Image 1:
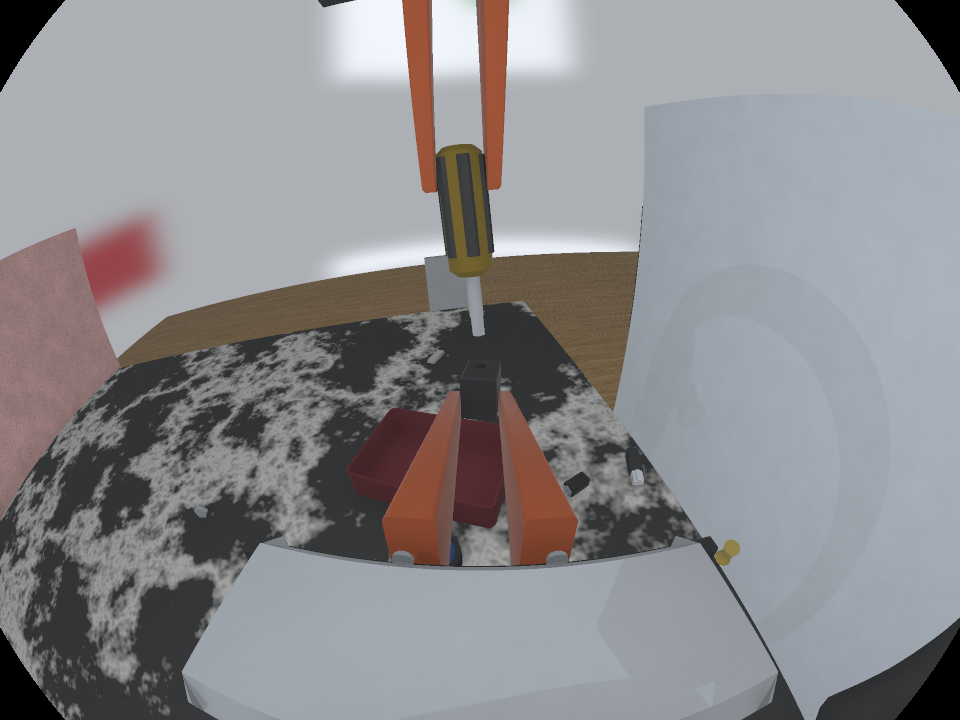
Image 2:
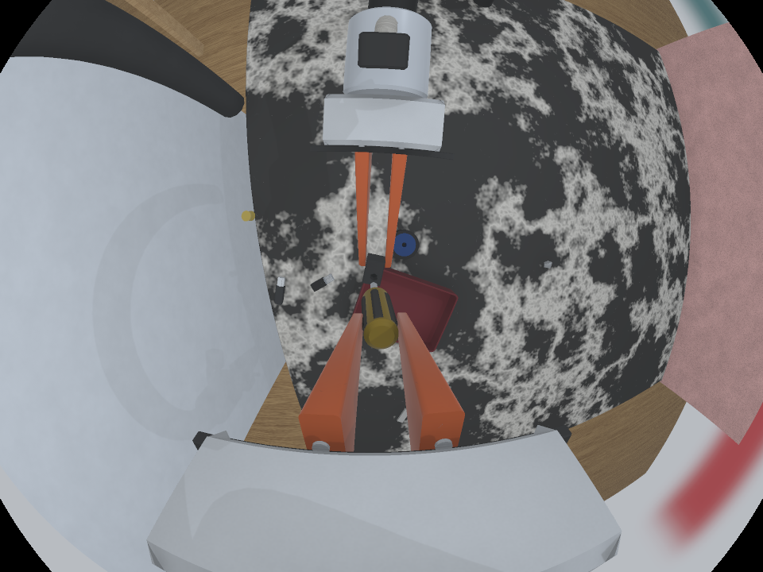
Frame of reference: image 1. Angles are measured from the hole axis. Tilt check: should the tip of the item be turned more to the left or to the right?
left
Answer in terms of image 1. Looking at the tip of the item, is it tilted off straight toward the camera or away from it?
Away
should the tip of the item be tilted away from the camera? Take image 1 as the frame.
no
